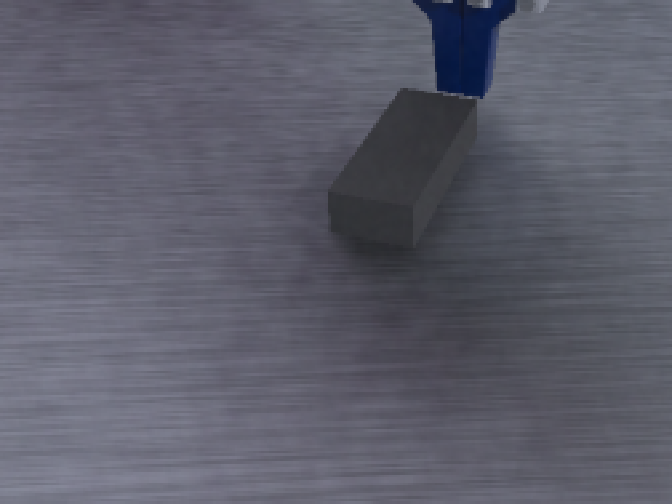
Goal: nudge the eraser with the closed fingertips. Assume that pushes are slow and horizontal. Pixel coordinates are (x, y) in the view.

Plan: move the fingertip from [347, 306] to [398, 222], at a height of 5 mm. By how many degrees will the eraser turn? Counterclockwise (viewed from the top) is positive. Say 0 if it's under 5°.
0
